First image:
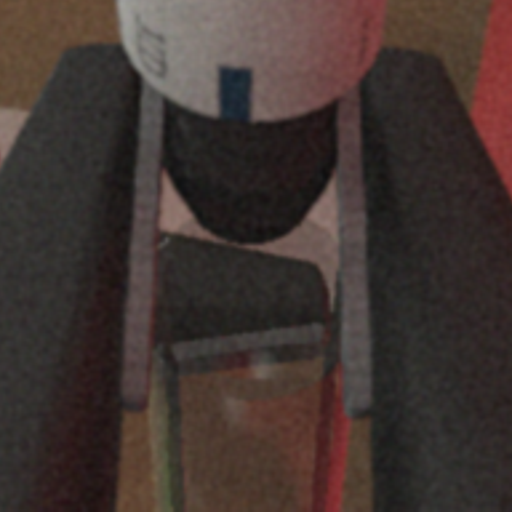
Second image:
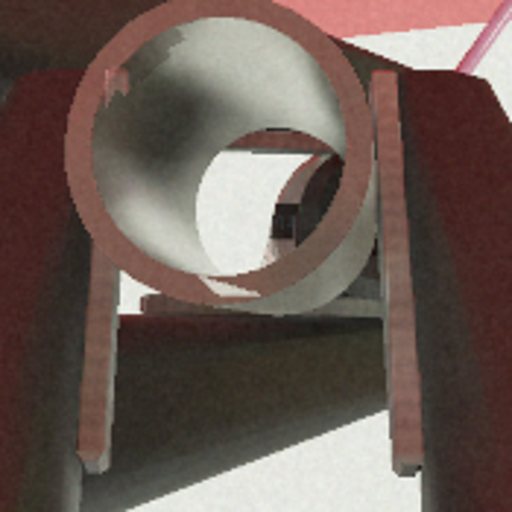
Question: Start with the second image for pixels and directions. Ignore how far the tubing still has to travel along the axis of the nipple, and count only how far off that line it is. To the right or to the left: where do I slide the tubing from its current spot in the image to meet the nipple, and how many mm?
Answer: To the right, 10.1 mm
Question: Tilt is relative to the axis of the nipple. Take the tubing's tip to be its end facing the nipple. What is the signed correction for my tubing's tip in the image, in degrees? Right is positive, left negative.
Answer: -6°
